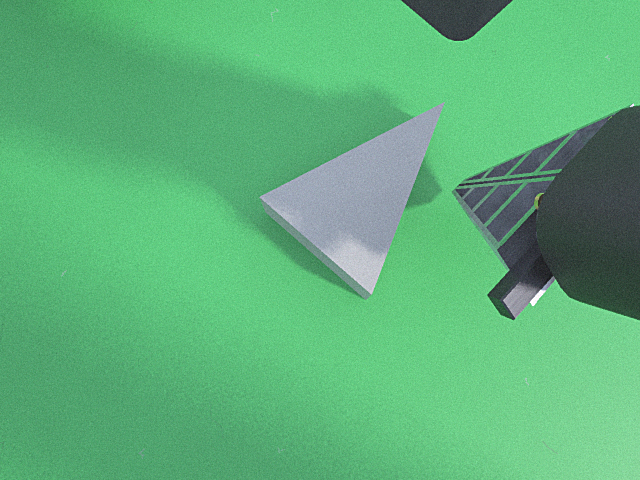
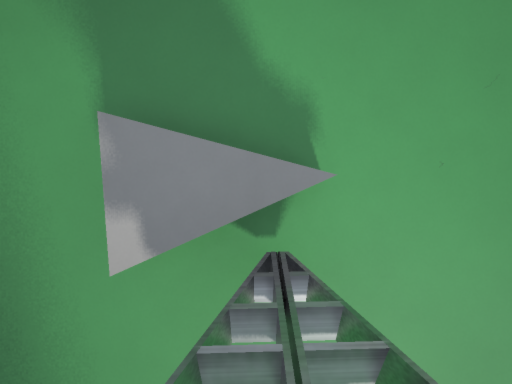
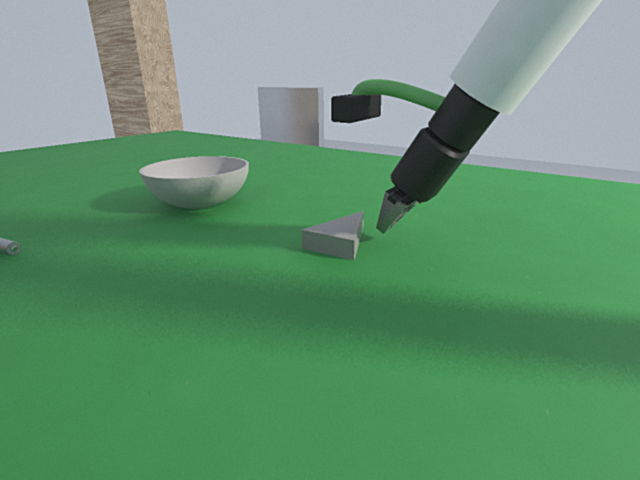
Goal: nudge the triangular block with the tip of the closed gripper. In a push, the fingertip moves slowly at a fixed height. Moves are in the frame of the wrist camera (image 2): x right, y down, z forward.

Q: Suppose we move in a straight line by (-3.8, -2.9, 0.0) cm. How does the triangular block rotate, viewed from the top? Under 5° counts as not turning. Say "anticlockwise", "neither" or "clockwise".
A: neither

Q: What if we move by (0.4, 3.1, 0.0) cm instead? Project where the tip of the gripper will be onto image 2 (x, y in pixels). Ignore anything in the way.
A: (286, 340)

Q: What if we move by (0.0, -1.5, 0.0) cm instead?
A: (277, 223)

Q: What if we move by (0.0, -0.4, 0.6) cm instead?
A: (276, 248)
